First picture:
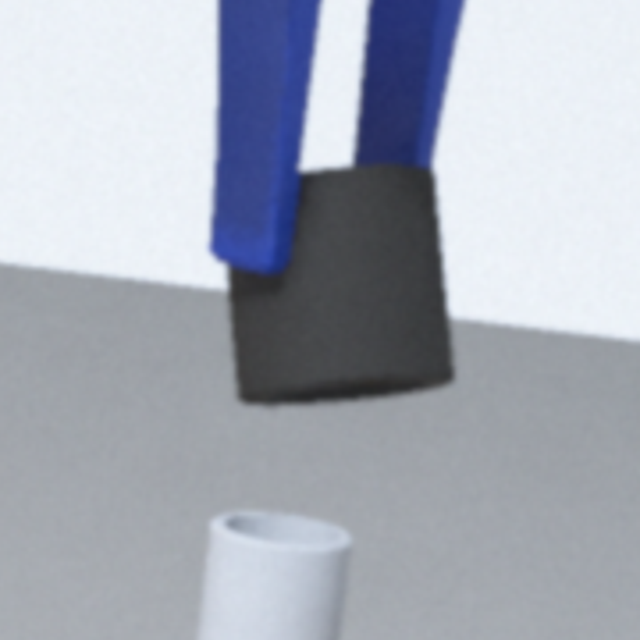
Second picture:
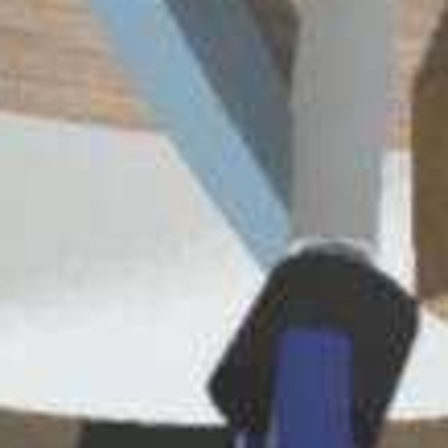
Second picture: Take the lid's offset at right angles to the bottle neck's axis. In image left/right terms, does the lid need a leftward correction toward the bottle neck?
Yes
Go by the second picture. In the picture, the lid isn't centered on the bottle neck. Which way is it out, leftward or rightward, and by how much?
Rightward, 1 mm
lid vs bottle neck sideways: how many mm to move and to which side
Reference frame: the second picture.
1 mm, left
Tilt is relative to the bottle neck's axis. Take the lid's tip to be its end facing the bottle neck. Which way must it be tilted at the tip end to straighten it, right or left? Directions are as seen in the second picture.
left
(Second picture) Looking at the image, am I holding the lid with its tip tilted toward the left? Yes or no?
No
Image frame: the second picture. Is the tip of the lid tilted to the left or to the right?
The tip is tilted to the right.
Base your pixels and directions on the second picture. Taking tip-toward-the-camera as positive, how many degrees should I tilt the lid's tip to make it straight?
12 degrees
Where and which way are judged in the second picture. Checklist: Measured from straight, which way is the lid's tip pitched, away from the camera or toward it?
The tip is pitched 12° away from the camera.
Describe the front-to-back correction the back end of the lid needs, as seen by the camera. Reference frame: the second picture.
Leaning away from the camera
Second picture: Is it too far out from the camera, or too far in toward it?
Too far in toward the camera, 7 mm.
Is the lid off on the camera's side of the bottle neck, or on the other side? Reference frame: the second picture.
the camera's side
